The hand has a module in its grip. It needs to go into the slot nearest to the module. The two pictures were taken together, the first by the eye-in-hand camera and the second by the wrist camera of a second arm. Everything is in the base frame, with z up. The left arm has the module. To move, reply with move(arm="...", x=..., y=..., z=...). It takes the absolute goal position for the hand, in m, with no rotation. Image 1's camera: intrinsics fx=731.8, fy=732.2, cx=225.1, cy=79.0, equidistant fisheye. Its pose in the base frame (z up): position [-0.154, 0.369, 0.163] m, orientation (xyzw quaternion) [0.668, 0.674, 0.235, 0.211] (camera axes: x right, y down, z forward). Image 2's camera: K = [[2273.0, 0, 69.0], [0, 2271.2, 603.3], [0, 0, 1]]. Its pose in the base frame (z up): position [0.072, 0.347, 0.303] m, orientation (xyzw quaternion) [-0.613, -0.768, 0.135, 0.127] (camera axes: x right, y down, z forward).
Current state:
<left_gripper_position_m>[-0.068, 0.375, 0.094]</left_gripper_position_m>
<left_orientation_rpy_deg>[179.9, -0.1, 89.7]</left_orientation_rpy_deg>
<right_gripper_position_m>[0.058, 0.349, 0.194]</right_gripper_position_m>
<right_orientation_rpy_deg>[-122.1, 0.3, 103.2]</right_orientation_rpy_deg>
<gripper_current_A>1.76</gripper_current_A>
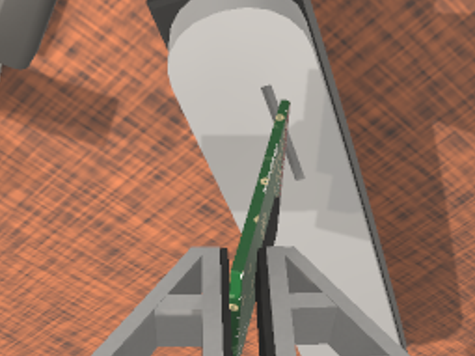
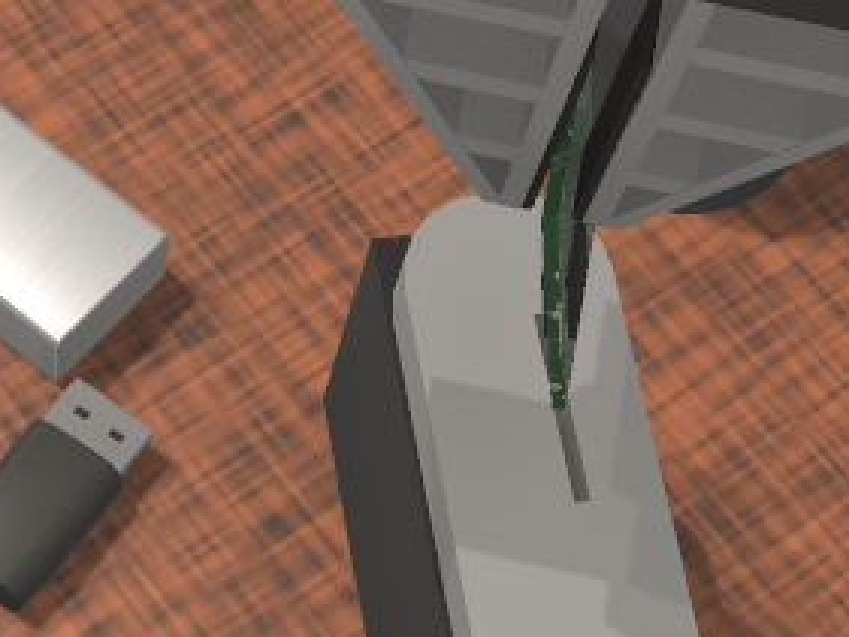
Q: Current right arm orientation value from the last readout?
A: [-122.1, 0.3, 103.2]
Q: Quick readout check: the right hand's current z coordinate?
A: 0.194
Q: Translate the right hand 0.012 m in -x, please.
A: move(arm="right", x=0.046, y=0.349, z=0.194)
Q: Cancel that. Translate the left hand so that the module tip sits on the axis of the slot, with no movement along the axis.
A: move(arm="left", x=-0.063, y=0.377, z=0.094)
